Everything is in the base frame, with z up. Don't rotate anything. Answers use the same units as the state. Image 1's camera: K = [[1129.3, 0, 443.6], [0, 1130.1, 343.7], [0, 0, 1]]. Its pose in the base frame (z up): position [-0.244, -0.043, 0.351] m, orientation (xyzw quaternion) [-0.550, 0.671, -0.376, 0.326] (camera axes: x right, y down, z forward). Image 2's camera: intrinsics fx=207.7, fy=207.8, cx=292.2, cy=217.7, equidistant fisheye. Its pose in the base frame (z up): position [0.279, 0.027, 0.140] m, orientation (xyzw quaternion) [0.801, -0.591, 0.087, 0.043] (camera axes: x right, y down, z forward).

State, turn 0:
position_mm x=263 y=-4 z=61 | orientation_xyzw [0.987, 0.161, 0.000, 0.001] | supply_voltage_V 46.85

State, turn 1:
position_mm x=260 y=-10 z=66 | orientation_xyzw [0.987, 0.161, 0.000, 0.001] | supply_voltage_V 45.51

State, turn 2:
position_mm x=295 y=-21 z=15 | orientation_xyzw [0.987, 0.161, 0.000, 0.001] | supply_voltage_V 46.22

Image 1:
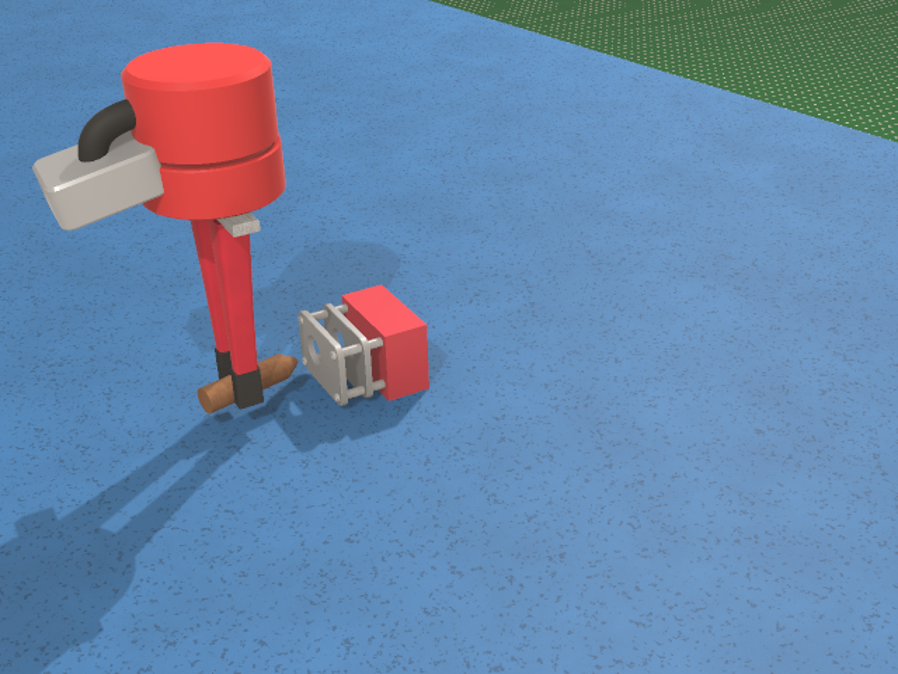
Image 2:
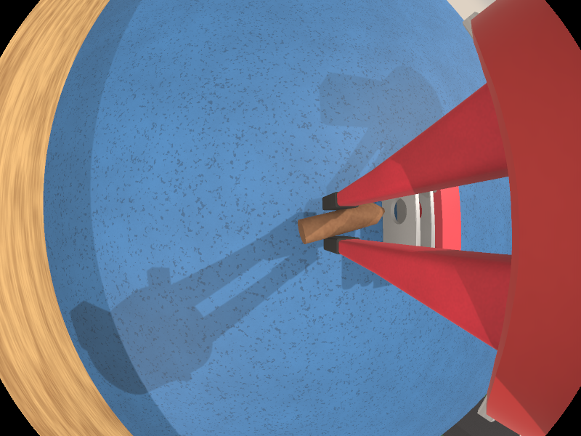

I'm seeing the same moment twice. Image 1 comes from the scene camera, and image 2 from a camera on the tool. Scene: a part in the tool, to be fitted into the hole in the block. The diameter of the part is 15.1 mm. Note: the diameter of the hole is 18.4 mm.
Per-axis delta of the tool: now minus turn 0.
x=32 y=-17 z=-46

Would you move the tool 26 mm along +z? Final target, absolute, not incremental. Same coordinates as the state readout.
x=295 y=-21 z=41
